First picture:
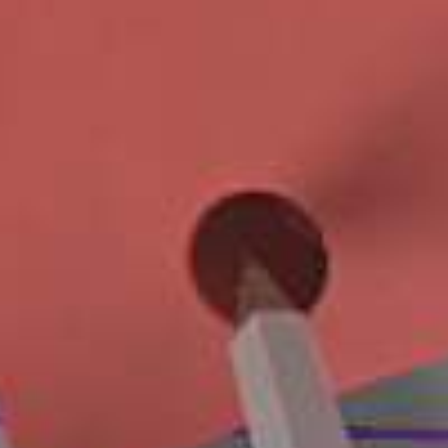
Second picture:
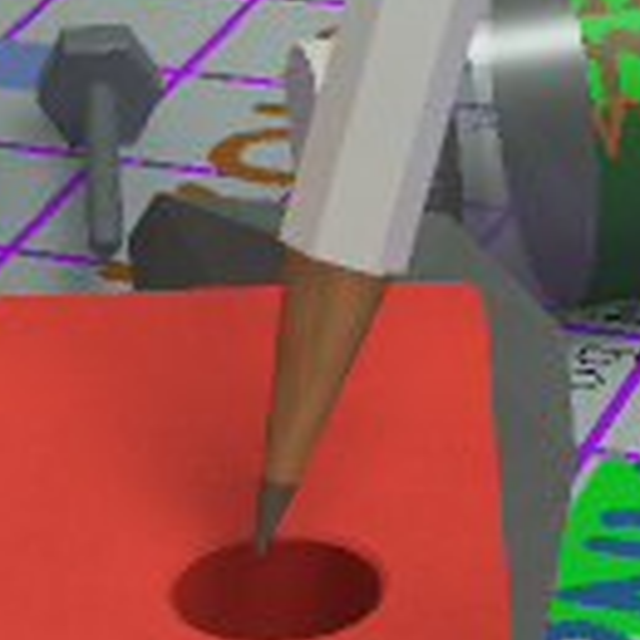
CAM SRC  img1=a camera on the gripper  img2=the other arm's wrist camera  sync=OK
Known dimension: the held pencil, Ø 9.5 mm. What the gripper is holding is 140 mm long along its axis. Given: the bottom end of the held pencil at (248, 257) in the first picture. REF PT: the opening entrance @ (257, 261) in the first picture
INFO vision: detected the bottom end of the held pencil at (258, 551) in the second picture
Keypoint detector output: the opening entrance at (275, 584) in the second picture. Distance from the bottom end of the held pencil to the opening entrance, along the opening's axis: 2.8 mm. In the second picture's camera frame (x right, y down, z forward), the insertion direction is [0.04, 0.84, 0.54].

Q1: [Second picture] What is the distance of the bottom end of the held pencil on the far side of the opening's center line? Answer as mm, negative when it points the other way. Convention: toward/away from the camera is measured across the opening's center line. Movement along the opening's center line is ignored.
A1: 0
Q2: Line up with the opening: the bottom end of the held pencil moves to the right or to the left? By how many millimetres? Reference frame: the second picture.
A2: Right, 1 mm
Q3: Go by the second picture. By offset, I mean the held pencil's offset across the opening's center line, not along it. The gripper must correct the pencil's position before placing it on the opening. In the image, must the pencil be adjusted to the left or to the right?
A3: To the right
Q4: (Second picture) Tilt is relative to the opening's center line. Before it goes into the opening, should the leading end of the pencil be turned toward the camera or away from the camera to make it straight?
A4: away
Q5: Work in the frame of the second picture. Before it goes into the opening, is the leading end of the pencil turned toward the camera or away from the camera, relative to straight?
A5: toward
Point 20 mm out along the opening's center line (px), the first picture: (205, 308)
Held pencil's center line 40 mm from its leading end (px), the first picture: (296, 426)
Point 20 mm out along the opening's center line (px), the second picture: (263, 344)
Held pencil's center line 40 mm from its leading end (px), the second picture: (406, 25)
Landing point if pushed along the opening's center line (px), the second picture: (260, 583)
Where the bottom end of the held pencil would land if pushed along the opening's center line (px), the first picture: (255, 251)
